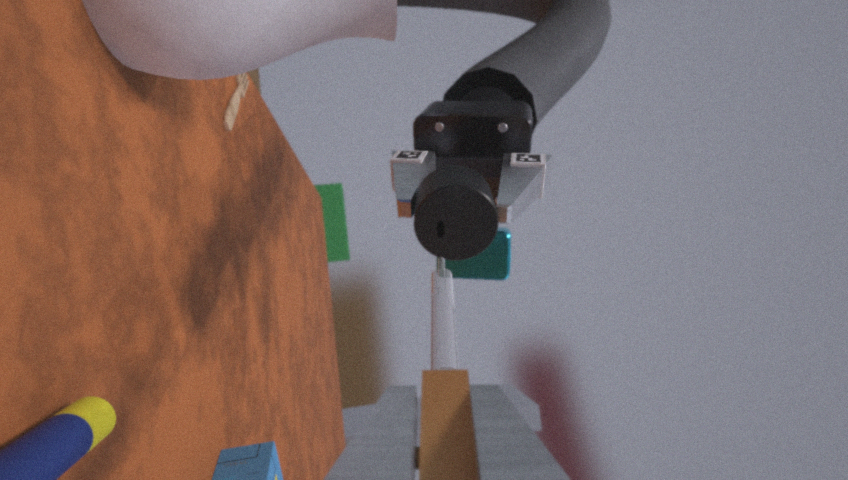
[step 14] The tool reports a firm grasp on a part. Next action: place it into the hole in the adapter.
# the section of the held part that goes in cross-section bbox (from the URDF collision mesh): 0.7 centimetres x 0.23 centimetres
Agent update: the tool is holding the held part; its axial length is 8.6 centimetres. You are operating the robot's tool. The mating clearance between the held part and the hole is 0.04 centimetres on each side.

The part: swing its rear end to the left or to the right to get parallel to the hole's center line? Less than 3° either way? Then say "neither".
neither
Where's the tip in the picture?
(441, 264)
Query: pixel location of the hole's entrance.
(440, 229)
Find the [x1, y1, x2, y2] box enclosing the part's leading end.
[437, 256, 444, 272]
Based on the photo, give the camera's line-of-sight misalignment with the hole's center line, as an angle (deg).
27°
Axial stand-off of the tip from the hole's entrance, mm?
28 mm
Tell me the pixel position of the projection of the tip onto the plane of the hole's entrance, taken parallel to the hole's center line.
(440, 229)
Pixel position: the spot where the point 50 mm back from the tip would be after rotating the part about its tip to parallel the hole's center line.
(444, 368)
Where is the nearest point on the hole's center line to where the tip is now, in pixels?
(441, 264)
